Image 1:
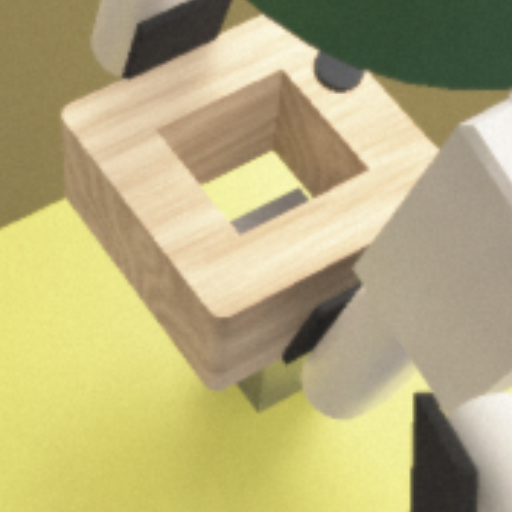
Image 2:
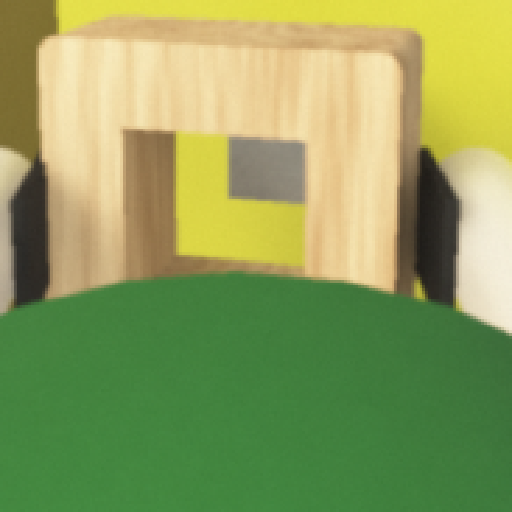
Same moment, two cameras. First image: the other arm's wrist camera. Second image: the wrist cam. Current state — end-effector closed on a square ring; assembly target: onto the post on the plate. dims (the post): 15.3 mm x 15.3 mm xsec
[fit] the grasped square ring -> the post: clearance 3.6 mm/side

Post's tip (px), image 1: [286, 240]
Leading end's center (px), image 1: [253, 229]
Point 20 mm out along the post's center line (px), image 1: [297, 160]
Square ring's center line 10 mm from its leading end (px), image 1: [257, 190]
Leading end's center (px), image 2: [256, 181]
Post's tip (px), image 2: [282, 148]
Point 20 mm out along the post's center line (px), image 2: [242, 188]
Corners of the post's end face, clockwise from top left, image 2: [228, 89], [339, 96], [337, 207], [228, 198]
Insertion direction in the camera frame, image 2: [0.28, -0.19, 0.94]
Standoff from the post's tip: 0.2 cm
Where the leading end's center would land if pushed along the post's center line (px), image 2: [260, 177]
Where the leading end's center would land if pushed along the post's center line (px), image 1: [252, 238]

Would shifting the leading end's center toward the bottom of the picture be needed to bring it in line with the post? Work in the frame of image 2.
No

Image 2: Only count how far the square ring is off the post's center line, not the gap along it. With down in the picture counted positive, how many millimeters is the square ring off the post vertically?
4 mm

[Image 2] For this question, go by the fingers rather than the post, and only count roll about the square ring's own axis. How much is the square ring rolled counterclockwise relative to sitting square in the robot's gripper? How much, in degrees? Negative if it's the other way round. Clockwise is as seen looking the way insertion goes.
0

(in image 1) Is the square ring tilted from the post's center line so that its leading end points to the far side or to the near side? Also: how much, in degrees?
0°
